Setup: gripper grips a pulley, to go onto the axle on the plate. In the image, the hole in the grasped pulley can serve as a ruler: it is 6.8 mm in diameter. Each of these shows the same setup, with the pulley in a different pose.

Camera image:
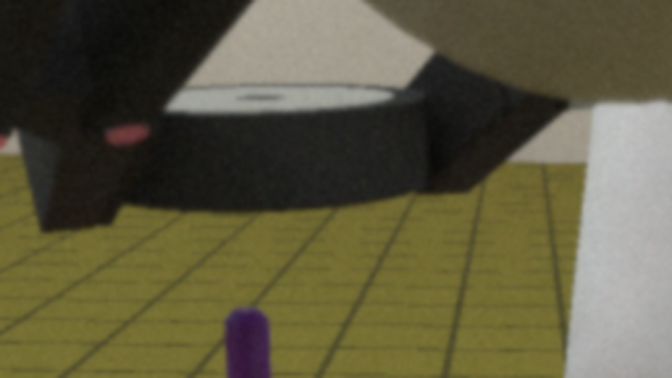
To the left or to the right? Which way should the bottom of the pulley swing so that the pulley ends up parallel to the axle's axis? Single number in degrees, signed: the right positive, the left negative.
-2
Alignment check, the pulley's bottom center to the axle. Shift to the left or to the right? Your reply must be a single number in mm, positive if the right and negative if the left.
-3
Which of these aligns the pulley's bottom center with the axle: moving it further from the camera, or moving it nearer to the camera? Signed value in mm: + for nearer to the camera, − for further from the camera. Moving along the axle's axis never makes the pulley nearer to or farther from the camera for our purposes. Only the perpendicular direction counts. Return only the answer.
-5
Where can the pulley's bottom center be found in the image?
(266, 187)
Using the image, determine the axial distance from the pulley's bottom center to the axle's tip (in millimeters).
18

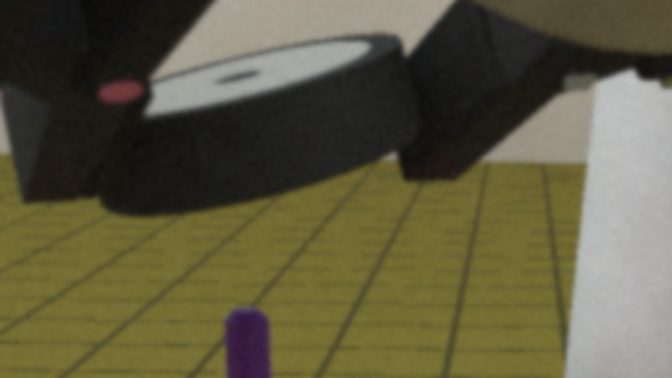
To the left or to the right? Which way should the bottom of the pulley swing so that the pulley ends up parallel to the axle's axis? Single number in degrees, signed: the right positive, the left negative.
-14
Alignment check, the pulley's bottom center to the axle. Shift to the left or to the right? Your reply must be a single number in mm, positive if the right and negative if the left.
-3
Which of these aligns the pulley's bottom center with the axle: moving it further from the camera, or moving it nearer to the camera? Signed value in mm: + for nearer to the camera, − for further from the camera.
-7
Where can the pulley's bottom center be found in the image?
(263, 165)
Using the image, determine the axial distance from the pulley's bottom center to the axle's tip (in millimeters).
21

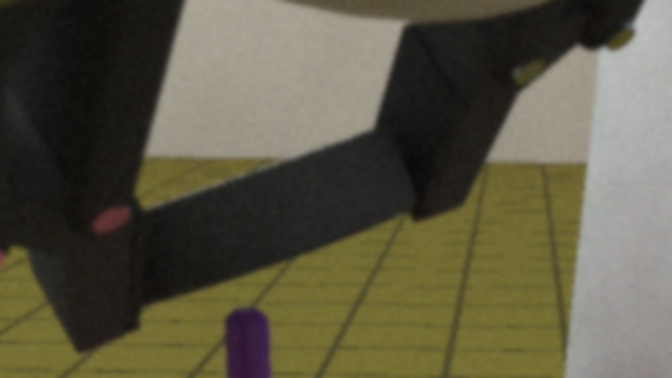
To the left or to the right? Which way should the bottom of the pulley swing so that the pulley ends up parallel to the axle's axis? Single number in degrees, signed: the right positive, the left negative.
-19
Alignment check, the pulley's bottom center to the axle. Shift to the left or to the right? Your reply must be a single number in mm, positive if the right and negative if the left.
-4
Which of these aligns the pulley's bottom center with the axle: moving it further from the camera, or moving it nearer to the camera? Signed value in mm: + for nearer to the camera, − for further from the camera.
2
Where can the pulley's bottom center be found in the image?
(271, 256)
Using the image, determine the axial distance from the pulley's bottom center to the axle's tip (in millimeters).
7
